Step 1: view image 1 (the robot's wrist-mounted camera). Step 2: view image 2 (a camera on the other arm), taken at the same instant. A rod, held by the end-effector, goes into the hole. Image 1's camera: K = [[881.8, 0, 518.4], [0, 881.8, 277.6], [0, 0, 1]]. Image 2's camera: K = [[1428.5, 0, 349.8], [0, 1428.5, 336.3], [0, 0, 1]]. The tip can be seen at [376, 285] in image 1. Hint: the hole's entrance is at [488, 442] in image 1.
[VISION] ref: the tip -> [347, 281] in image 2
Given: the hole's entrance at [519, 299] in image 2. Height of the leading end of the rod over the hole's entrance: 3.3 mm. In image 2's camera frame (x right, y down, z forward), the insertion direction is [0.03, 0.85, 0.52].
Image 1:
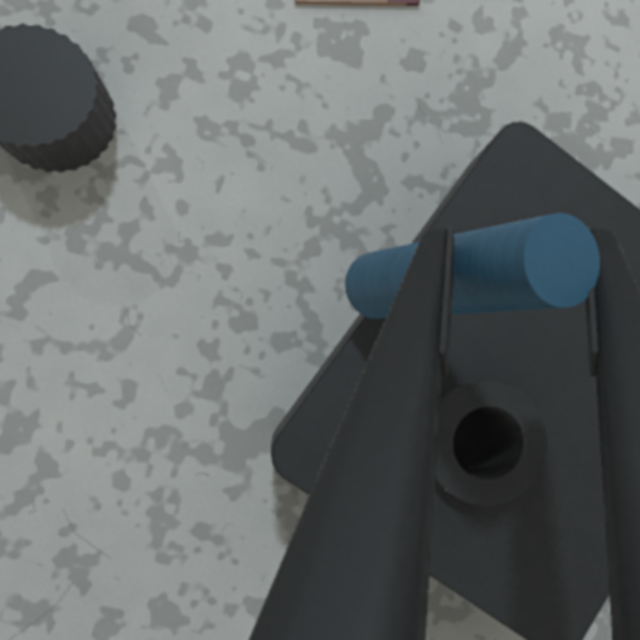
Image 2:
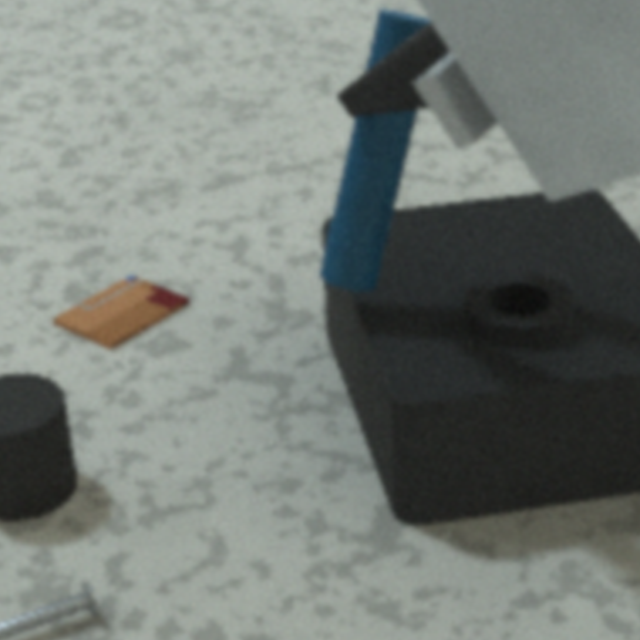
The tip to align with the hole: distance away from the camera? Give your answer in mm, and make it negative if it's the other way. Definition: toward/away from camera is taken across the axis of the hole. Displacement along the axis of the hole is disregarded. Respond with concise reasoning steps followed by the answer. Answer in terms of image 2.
Image 2: tip at [347, 281], hole at [519, 299]
Image 1: tip at [376, 285], hole at [488, 442]
Let g be the gap along the axis, d the offset away from image 2's camera, and s the offset to the right in image 2
s ≈ -40.4 mm
In image 2 it looks 2.8 mm out along the axis: 0.87 g + 0.5 d + 0.03 s = 2.8
In image 1 it looks -23.8 mm across the axis (down is positive): -0.85 d + 0.53 s = -23.8
Solving: g = 3.0 mm, d = 2.8 mm
=> -2.8

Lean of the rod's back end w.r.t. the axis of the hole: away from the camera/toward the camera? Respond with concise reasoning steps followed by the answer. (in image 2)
If it were straight, the rod would be seen about 61° from end-on
It's seen about 74° from end-on
Its back end leans 74 - 61 = 13° away from the camera, so its tip points toward the camera
=> Away

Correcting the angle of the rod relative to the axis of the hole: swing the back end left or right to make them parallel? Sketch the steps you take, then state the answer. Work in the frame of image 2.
Tip at [347, 281]
50 mm back along its center line: [395, 73]
If it were straight, that would be at [341, 80]
The difference has a component of 52.5 px right
At about 4.51 px/mm, that's 52.5 / 4.51 = 11.6 mm
Its back end leans asin(11.6 / 50) = 13° that way, so its tip points left
=> Left

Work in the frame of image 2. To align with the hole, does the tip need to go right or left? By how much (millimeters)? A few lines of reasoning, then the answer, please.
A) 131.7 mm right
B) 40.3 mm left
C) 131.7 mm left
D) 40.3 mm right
Tip at [347, 281], hole at [519, 299]
Gap along the axis ≈ 3.3 mm
Pushed straight in, it lands at [347, 293]
Its miss has a component of 171.4 px left
Scale that way ≈ 4.25 px/mm
Offset = 171.4 / 4.25 = 40.3 mm
=> D
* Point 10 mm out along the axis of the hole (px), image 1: [500, 446]
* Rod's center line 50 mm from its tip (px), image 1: [513, 266]
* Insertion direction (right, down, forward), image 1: [-0.27, 0.11, 0.96]
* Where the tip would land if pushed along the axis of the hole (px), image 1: [374, 286]

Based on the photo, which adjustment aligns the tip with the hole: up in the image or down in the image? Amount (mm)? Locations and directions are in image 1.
Down, 32.3 mm

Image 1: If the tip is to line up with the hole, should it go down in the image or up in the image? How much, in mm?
Down, 32.3 mm
